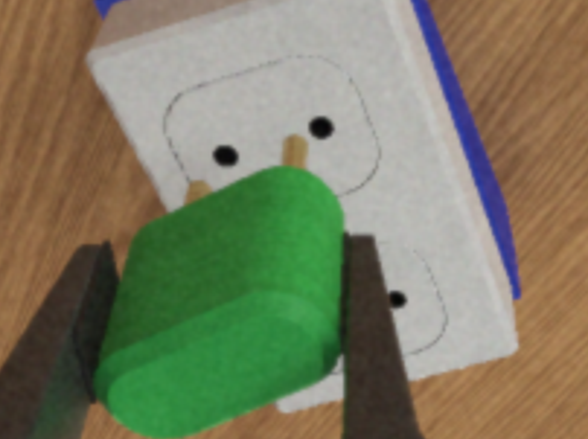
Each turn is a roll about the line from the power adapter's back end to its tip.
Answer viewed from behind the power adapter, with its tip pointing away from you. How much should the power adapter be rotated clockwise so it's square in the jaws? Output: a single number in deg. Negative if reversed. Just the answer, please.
+25.8
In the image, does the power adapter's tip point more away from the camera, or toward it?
Away
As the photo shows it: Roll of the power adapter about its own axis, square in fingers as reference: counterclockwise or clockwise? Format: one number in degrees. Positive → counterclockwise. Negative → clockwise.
+25.8
